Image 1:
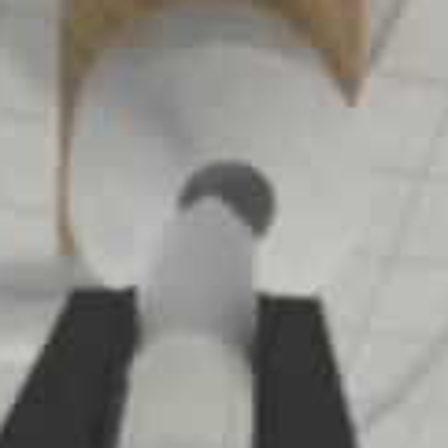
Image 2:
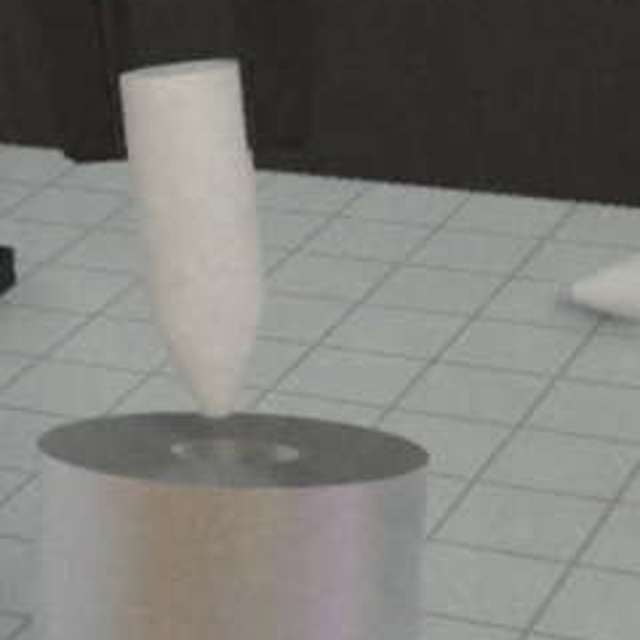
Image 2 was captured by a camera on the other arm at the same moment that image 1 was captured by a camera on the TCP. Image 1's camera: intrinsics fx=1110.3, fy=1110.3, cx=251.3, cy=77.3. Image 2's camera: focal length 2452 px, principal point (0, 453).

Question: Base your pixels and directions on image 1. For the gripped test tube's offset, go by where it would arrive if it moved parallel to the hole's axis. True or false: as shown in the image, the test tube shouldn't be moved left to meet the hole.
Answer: True
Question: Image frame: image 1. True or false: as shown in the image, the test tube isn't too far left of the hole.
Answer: False
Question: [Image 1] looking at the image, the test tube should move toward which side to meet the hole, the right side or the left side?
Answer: the right side
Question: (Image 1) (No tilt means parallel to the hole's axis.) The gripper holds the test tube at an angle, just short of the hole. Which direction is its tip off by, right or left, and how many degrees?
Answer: Right, 8 degrees
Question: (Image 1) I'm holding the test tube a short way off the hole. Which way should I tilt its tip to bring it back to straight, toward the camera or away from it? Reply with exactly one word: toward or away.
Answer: away
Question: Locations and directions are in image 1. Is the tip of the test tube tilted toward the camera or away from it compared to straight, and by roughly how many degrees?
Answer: Toward the camera, 4°
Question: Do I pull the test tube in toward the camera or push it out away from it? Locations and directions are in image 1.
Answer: Push it out away from the camera, 3 mm.
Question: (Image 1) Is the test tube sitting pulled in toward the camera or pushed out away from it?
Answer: Pulled in toward the camera, 3 mm.
